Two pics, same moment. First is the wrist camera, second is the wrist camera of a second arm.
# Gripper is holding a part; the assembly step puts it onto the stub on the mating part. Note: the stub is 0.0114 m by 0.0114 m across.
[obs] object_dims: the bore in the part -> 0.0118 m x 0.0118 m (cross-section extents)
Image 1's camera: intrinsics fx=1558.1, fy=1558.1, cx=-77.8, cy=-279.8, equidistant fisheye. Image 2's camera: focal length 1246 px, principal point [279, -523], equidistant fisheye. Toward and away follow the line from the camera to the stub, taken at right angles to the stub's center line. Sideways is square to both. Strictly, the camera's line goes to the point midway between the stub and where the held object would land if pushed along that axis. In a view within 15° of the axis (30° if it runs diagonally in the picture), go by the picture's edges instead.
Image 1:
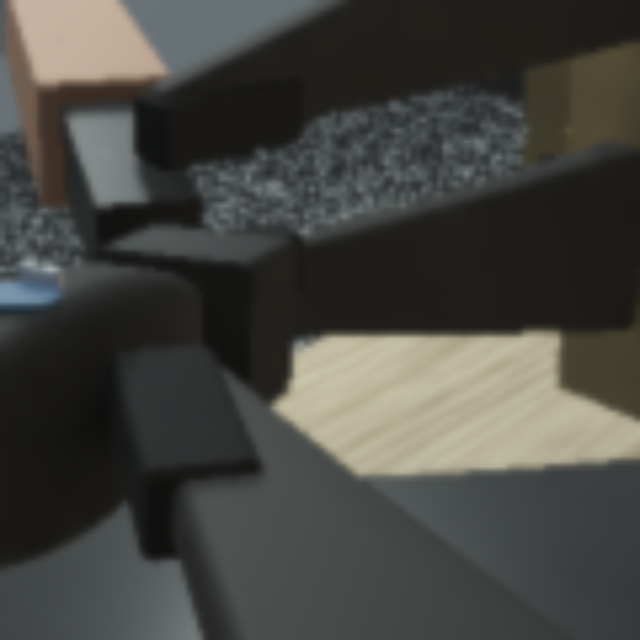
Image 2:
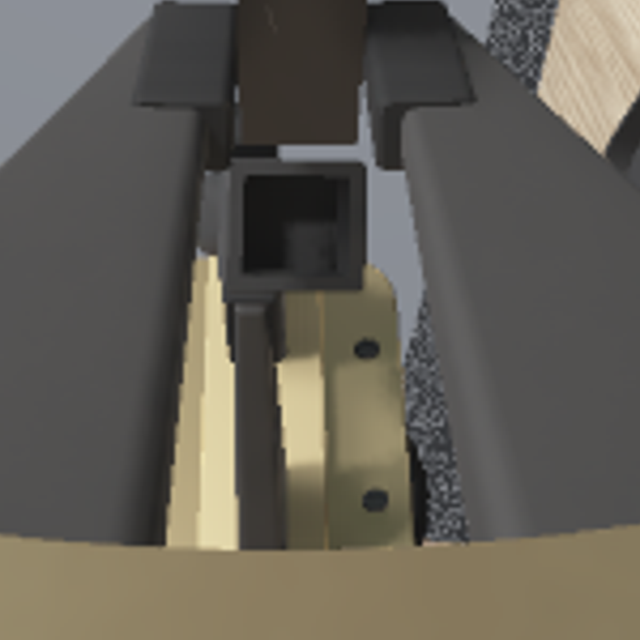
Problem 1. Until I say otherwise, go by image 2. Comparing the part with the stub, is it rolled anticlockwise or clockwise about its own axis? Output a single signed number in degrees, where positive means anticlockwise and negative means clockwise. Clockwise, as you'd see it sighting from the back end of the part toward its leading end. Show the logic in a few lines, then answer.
Across its leading end, its midline runs from [295, 293] to [298, 159]
Matched to the stub, that would run from [294, 293] to [298, 159]
So it's rolled about 1° clockwise
So: -1
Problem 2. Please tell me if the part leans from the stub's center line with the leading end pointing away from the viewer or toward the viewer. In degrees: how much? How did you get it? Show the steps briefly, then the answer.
Leading end at [296, 226]
50 mm back along its center line: [254, 212]
If it were straight, that would be at [293, 401]
The difference has a component of 160.7 px away from the viewer
At about 5.75 px/mm, that's 160.7 / 5.75 = 27.9 mm
Its back end leans asin(27.9 / 50) = 34° that way, so its leading end points toward the viewer
So: 34° toward
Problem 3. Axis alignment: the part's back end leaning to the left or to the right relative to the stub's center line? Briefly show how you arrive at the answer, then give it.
Leading end at [296, 226]
50 mm back along its center line: [254, 212]
If it were straight, that would be at [293, 401]
The difference has a component of 43.7 px to the left
At about 7.03 px/mm, that's 43.7 / 7.03 = 6.2 mm
Its back end leans asin(6.2 / 50) = 7° that way, so its leading end points to the right
So: left
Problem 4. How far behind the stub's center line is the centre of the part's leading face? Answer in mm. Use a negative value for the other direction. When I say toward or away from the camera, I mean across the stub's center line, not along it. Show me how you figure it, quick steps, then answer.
Image 2: leading end at [296, 226], stub at [298, 102]
Image 1: leading end at [219, 309], stub at [151, 251]
Let g be the gap along the axis, d the offset away from image 2's camera, and s the offset to the right in image 2
s ≈ 0.0 mm
In image 2 it looks 14.4 mm out along the axis: 0.61 g - 0.79 d = 14.4
In image 1 it looks 3.8 mm across the axis (right is positive): -0.95 d - 0.33 s = 3.8
Solving: g = 18.4 mm, d = -4.0 mm
So: -4.0
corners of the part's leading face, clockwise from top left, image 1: [147, 223], [298, 238], [292, 396], [144, 375]
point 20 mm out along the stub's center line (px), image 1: [180, 320]
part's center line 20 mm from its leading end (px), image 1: [122, 365]
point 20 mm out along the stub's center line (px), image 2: [296, 204]
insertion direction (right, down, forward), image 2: [0.00, -0.92, -0.40]
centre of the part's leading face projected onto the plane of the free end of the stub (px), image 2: [298, 133]
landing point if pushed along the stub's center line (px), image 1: [188, 248]
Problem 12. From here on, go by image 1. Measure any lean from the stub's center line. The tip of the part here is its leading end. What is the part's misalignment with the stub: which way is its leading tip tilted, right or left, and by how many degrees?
Right, 29 degrees
